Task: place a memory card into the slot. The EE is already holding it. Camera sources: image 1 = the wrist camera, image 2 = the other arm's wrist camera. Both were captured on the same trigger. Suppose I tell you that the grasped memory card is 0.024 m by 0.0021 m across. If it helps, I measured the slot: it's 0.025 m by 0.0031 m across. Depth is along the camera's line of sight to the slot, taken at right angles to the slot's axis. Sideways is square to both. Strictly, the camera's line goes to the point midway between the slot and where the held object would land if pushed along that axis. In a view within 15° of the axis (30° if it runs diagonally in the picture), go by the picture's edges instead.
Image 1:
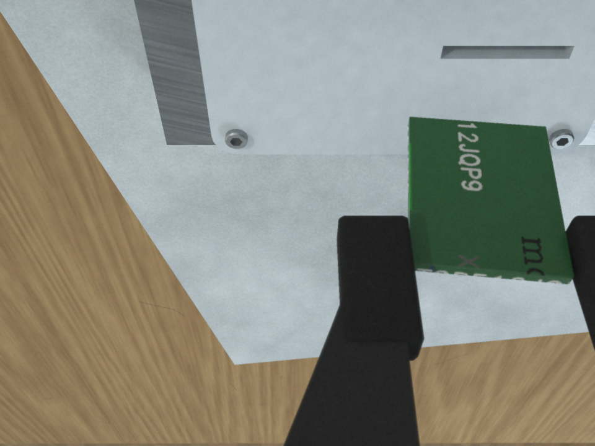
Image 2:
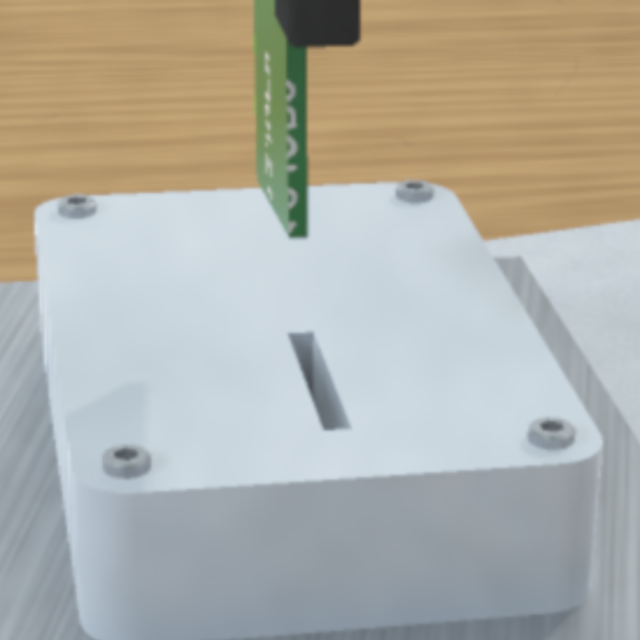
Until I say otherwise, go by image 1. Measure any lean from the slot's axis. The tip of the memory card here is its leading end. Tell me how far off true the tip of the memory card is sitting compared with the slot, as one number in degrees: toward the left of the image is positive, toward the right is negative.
-6°
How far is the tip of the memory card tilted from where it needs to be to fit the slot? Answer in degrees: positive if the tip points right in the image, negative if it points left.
+6°
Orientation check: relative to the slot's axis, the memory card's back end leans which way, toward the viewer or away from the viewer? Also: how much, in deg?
toward, 3°
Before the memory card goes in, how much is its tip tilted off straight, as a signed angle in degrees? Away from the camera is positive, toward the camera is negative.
+3°
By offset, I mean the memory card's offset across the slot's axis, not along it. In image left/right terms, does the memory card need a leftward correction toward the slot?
No
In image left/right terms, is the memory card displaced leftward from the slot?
Yes
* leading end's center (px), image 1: (475, 125)
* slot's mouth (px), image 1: (506, 52)
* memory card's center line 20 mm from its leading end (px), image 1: (483, 211)
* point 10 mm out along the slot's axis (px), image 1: (517, 87)
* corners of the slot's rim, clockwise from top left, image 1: (443, 45), (574, 45), (569, 58), (440, 58)
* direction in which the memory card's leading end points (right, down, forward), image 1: [0.11, -0.79, 0.60]
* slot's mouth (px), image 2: (318, 379)
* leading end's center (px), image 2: (281, 209)
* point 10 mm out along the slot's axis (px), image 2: (319, 295)
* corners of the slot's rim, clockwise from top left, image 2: (287, 333), (313, 331), (352, 428), (323, 430)
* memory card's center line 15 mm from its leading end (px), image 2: (279, 71)
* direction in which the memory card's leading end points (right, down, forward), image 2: [-0.01, 0.91, 0.41]
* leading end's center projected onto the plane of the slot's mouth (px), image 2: (281, 349)
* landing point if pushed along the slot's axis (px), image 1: (461, 64)
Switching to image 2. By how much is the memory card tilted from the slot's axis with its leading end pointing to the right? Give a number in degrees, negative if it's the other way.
1
